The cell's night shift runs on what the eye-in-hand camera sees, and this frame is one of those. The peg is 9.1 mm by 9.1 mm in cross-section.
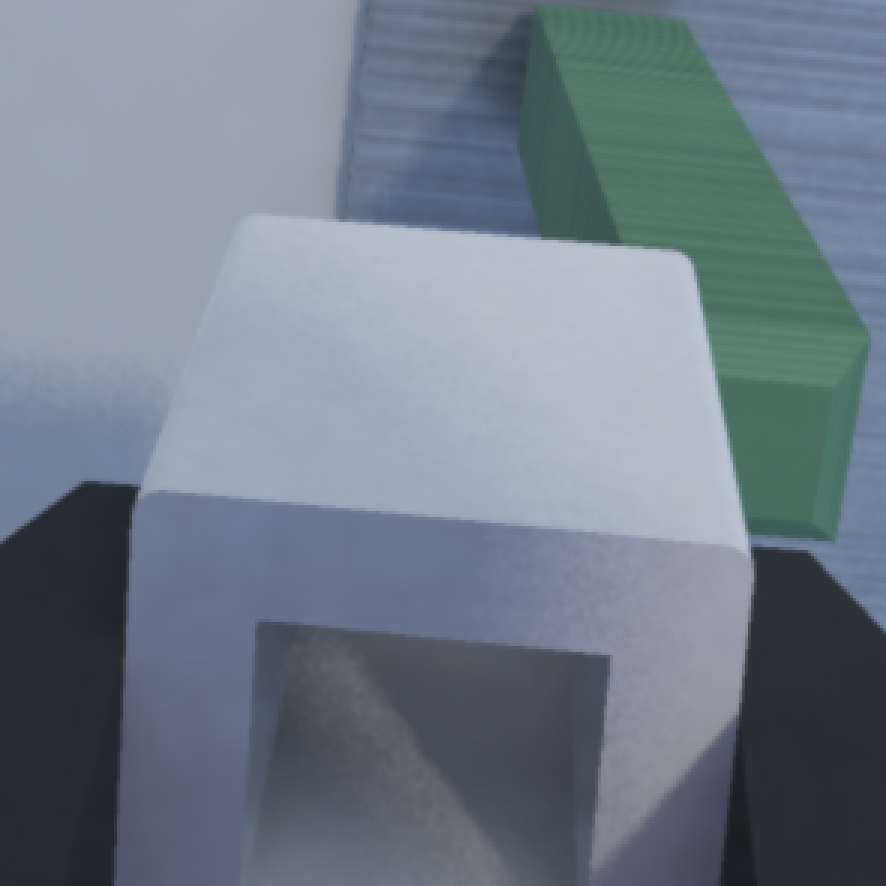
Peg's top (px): [750, 448]
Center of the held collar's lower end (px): [448, 441]
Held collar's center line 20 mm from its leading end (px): [423, 755]
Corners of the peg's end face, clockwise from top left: [688, 373], [834, 388], [811, 522], [667, 508]
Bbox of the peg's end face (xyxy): [667, 373, 834, 522]
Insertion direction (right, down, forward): [-0.02, -0.21, 0.98]
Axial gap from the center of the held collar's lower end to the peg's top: 2.6 mm
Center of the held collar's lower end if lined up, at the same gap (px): [763, 481]
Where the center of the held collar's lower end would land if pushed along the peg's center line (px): [444, 409]
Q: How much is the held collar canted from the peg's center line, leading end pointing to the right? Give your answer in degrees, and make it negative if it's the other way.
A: 5
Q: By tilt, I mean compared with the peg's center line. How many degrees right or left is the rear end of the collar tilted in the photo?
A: 5° left.
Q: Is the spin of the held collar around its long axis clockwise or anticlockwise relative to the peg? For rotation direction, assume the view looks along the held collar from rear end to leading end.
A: Anticlockwise
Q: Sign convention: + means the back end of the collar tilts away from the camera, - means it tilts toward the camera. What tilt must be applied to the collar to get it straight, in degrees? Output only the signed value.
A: +2
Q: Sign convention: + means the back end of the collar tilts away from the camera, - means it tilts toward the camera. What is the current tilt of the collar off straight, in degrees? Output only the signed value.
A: -2
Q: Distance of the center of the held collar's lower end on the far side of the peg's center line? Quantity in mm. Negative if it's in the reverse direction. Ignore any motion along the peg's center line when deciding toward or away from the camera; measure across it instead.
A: -4.9
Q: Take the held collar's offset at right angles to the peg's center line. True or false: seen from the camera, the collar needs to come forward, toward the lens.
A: False
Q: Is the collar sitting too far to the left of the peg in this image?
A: Yes
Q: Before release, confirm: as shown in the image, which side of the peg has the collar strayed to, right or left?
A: Left
